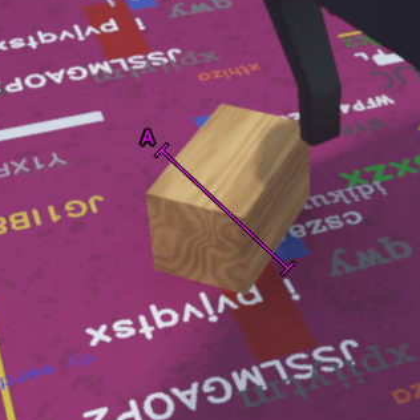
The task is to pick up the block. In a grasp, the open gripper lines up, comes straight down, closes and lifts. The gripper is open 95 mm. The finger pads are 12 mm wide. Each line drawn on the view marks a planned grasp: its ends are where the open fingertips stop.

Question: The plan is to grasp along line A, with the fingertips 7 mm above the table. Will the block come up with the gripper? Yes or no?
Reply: Yes
